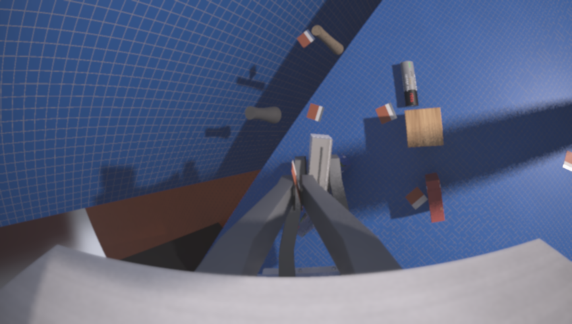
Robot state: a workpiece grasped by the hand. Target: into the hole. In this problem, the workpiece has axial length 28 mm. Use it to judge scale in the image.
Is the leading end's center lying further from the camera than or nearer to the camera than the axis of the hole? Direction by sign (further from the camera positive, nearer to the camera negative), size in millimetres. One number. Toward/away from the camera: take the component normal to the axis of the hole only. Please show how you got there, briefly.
Leading end at [297, 177], hole at [319, 167]
Gap along the axis ≈ 0.2 mm
Pushed straight in, it lands at [297, 177]
Its miss has a component of 6.5 px further from the camera
Scale that way ≈ 1.39 px/mm
Offset = 6.5 / 1.39 = 4.7 mm
So: 4.7
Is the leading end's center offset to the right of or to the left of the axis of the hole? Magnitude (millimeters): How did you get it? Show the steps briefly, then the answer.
Leading end at [297, 177], hole at [319, 167]
Gap along the axis ≈ 0.2 mm
Pushed straight in, it lands at [297, 177]
Its miss has a component of 24.1 px to the left
Scale that way ≈ 1.44 px/mm
Offset = 24.1 / 1.44 = 16.7 mm
So: left, 16.7 mm
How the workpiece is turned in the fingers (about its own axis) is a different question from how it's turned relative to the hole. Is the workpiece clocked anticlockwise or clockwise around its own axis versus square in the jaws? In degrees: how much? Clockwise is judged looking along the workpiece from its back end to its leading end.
anticlockwise, 13 deg
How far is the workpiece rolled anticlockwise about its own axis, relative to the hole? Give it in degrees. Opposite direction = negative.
18
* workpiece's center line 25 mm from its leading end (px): [297, 189]
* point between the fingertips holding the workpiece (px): [297, 184]
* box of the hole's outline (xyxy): [316, 147, 322, 186]
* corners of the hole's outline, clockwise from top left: [320, 147], [322, 147], [319, 186], [316, 186]
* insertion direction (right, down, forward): [0.01, -0.23, 0.97]
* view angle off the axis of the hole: 15 deg
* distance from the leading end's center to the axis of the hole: 17.4 mm
